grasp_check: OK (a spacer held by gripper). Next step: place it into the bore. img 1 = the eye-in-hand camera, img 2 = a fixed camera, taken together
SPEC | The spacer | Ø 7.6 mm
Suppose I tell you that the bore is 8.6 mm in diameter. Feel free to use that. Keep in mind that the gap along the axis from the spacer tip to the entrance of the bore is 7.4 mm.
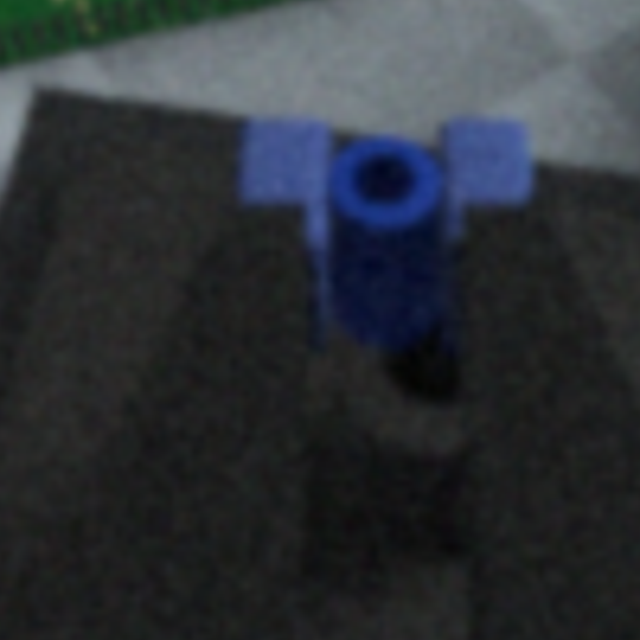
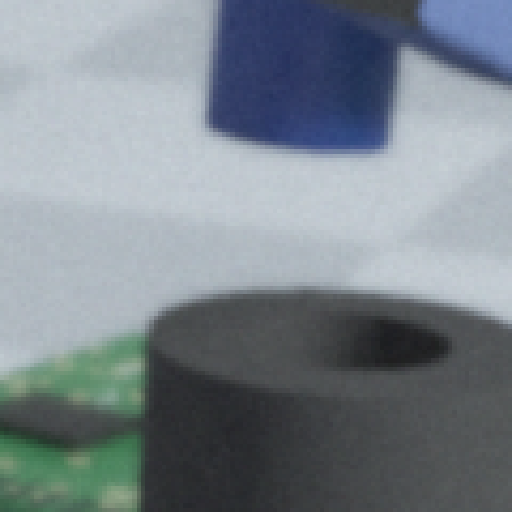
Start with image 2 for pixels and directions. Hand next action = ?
Tilt the spacer's top 3.2 degrees to the left and 3.1 degrees toward the viewer, pivoting on its bottom. Shift the spacer 2.5 mm to the right and 3.1 mm toward the viewer. Then slide it straight in.
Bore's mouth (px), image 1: x=438, y=352
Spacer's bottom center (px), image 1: x=384, y=303
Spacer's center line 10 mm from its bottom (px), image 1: x=383, y=223
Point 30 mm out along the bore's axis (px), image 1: x=445, y=136
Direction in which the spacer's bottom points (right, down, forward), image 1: [0.00, 0.65, 0.76]
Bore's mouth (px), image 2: x=345, y=340
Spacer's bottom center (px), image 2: x=296, y=135
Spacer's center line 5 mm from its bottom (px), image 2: x=311, y=8
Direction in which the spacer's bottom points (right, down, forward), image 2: [-0.11, 0.92, 0.37]
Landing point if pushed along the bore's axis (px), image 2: x=285, y=316
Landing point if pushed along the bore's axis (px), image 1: x=384, y=351

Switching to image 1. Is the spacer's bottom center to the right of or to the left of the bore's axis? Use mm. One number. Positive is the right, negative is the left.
-3.9

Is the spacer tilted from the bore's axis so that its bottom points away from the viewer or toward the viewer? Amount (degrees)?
Toward, 4.4 degrees

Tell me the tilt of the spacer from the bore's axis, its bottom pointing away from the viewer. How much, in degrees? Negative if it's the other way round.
-4.4
